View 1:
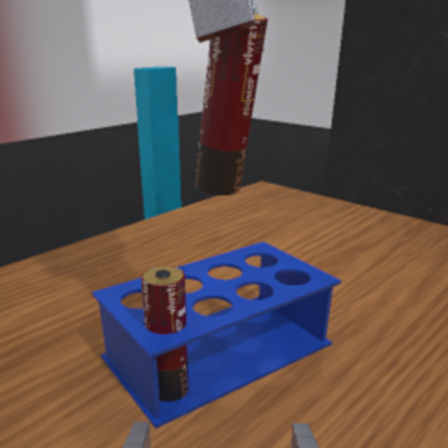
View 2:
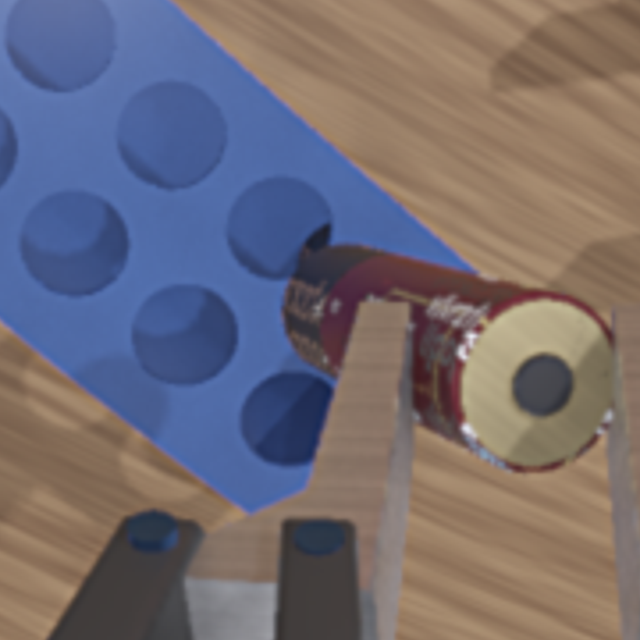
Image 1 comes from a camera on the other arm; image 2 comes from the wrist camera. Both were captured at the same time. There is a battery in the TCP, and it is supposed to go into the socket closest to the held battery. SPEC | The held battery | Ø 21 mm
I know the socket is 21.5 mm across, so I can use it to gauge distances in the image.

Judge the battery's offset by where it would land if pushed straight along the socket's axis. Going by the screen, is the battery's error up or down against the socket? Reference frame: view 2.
The error is up on the screen.
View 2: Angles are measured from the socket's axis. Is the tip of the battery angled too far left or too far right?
Too far left
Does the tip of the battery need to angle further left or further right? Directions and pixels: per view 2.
Further right
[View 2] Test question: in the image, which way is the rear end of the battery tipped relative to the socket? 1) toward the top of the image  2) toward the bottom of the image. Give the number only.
1
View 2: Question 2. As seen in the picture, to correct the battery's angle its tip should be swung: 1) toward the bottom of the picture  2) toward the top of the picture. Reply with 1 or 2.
2
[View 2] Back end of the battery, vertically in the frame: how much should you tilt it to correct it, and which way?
8°, down
